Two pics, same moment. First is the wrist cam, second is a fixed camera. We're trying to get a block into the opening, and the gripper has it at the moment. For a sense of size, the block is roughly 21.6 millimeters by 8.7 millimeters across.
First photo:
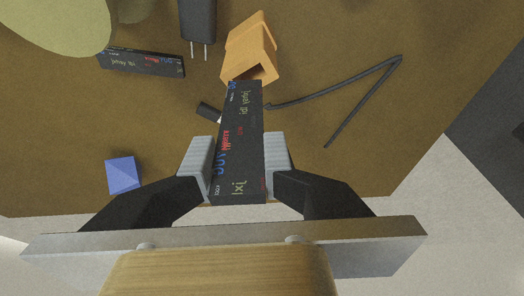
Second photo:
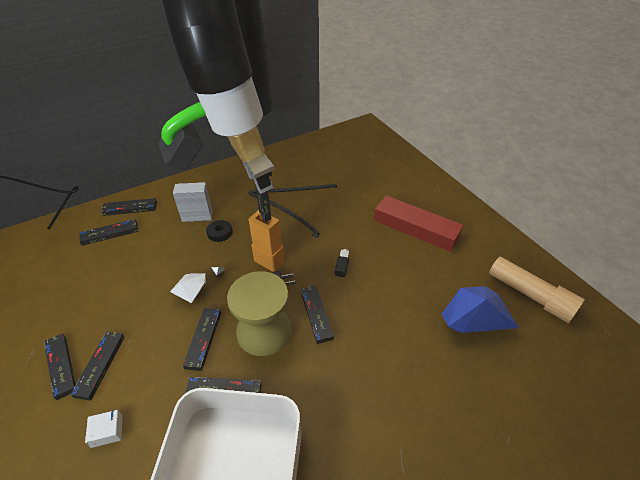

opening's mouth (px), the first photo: (249, 76)
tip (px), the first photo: (245, 85)
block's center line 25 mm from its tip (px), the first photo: (244, 108)
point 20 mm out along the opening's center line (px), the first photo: (248, 93)
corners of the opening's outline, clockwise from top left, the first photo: (231, 79), (259, 62), (267, 74), (240, 90)
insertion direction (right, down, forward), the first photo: [-0.02, -0.74, 0.67]
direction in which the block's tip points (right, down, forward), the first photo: [-0.02, -0.74, 0.67]
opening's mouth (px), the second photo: (263, 219)
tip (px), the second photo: (265, 215)
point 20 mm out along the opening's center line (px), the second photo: (262, 208)
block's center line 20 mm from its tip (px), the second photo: (263, 204)
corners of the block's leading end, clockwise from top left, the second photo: (259, 211), (265, 209), (271, 219), (265, 221)
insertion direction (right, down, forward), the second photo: [0.01, 0.69, 0.72]
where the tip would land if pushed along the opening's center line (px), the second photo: (265, 220)
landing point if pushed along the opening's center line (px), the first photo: (246, 79)

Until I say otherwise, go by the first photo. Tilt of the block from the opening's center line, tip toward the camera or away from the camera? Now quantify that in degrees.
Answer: 0 degrees

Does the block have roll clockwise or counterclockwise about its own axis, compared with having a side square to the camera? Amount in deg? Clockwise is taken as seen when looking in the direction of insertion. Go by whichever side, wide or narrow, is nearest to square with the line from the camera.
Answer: 10 degrees counterclockwise

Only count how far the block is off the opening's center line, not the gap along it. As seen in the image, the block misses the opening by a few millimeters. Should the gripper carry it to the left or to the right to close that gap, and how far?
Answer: To the right, 2.0 mm

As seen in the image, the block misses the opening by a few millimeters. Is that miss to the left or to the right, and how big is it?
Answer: To the left, 2.0 mm

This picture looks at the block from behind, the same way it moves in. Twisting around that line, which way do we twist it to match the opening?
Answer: Counterclockwise.

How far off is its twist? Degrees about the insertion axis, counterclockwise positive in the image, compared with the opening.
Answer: -28
